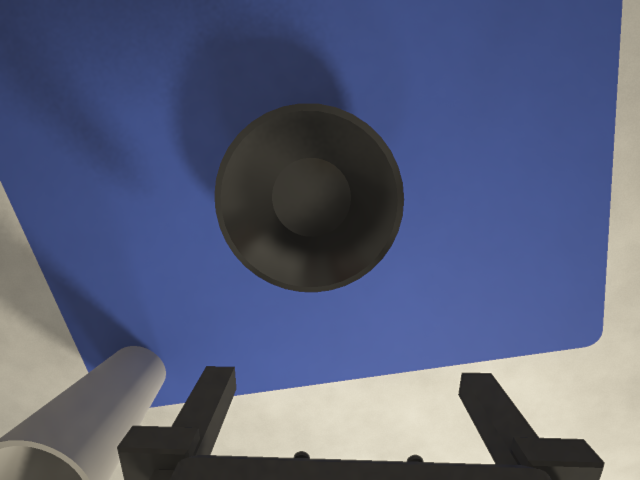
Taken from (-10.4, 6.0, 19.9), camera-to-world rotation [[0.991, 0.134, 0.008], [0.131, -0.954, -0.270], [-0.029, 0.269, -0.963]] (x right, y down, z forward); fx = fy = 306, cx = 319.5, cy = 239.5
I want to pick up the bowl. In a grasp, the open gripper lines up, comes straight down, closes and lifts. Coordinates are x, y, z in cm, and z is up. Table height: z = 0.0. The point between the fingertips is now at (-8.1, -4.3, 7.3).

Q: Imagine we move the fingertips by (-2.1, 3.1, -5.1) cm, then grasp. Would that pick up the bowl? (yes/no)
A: no
